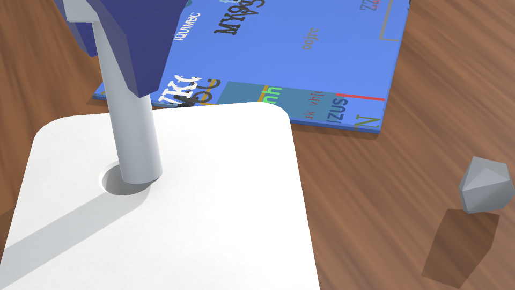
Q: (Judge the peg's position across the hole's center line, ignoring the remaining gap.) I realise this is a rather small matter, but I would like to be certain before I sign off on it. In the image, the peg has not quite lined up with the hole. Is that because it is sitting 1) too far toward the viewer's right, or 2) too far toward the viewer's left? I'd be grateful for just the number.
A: 1

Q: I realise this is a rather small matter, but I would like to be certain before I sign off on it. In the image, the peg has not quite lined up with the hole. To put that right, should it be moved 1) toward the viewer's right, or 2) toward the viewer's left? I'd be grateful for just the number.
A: 2

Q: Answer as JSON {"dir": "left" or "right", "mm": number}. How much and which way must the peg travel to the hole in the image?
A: {"dir": "left", "mm": 4.0}

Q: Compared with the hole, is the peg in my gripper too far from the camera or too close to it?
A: It's too close to the camera.

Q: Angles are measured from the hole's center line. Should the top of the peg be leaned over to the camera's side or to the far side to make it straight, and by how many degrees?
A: To the camera's side, 14 degrees.
